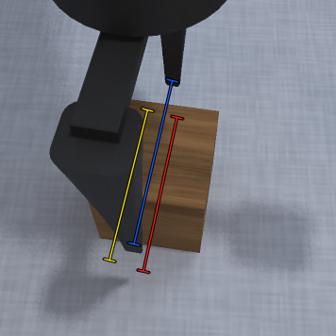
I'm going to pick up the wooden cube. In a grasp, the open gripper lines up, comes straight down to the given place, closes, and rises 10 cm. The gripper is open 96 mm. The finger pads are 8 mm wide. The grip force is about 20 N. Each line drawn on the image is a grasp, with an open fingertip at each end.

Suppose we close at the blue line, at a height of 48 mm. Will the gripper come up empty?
No
